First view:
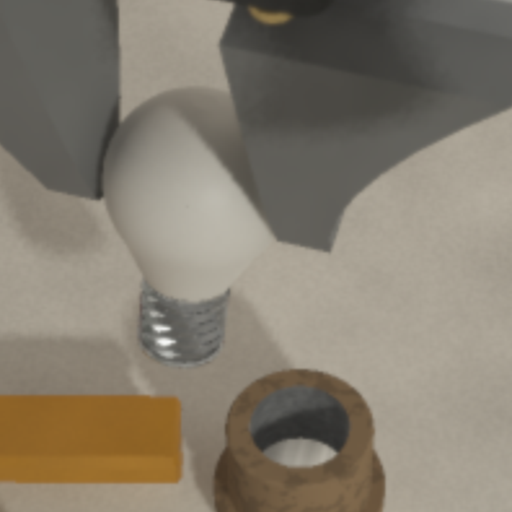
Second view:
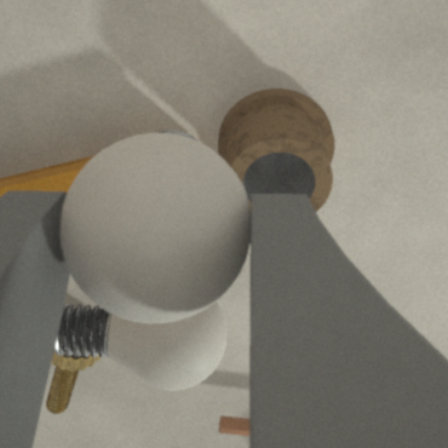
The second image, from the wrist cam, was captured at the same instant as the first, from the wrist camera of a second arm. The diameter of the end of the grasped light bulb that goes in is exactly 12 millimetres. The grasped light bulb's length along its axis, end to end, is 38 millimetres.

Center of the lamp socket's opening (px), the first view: (300, 426)
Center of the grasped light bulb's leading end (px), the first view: (179, 342)
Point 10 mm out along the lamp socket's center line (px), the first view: (300, 379)
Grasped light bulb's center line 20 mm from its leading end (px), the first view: (192, 223)
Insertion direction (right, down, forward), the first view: [-0.04, 0.59, 0.80]
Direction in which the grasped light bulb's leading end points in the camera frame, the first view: [-0.16, 0.73, 0.66]
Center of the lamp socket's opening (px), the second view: (279, 183)
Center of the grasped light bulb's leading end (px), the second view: (172, 161)
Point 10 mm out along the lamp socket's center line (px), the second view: (281, 216)
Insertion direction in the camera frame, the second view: [-0.01, -0.51, 0.86]
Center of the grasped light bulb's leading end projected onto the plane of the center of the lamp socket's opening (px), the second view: (174, 151)
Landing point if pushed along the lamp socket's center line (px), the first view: (180, 358)

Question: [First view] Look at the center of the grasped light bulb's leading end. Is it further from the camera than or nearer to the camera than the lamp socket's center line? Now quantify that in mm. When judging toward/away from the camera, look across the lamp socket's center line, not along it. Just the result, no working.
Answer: Further, 12.3 mm

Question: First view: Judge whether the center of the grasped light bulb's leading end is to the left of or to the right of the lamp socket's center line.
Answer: Left

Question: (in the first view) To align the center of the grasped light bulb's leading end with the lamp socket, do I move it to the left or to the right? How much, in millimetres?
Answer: Right, 15.8 mm

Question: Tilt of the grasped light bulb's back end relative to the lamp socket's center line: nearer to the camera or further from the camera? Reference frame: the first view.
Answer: Further

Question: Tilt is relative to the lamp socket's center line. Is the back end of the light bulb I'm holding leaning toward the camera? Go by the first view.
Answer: No.

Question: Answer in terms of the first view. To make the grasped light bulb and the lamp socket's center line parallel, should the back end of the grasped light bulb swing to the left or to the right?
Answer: Left

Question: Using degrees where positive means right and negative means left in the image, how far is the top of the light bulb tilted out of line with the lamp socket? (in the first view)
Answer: 8°

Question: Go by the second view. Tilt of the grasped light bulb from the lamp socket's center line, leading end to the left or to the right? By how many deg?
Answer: Left, 3°
